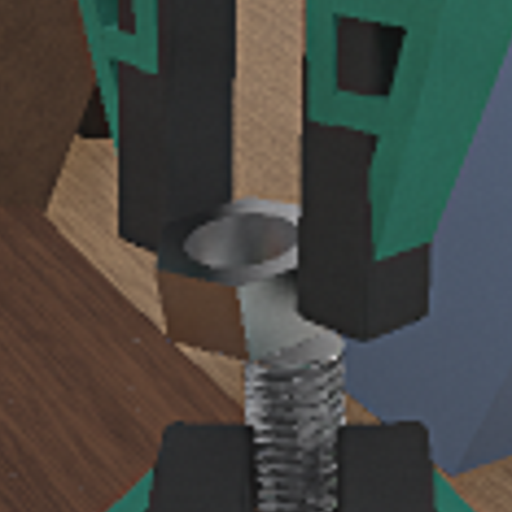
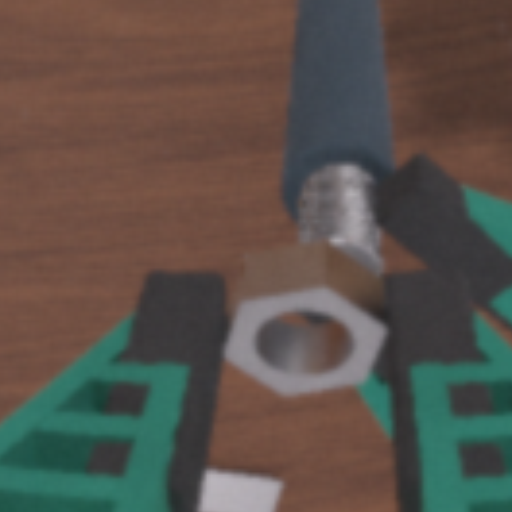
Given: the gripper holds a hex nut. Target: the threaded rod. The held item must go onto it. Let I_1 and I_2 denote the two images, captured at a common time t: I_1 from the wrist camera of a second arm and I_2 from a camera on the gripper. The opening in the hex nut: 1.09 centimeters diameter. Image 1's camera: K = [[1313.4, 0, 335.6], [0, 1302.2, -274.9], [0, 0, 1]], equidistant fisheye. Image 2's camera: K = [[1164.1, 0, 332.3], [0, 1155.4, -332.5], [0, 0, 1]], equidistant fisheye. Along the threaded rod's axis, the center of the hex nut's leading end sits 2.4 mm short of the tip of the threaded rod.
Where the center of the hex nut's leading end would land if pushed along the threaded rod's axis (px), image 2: (306, 282)
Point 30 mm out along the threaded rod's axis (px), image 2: (340, 440)
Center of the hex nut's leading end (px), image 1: (254, 313)
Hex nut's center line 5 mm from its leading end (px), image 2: (304, 322)
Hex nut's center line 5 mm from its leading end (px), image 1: (247, 270)
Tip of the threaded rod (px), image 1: (292, 342)
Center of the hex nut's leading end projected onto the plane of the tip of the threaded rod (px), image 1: (255, 334)
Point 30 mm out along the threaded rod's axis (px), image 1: (285, 50)
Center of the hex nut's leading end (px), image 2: (305, 293)
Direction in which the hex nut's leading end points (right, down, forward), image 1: [0.11, 0.99, 0.11]
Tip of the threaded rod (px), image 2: (339, 273)

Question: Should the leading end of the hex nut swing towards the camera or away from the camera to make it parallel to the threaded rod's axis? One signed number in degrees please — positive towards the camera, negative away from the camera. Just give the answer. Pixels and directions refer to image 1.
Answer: +5

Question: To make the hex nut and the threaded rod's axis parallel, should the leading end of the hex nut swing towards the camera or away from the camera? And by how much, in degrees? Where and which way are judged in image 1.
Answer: Towards, 5 degrees

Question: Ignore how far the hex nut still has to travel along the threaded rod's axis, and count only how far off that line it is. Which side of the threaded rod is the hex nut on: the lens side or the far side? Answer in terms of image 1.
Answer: the far side

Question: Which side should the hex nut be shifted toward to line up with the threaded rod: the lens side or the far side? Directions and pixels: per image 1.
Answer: the lens side

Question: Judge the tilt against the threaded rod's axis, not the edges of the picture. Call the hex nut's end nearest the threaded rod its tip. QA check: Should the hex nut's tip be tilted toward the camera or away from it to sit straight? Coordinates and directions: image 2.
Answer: The tip should be tilted 8° away from the camera.
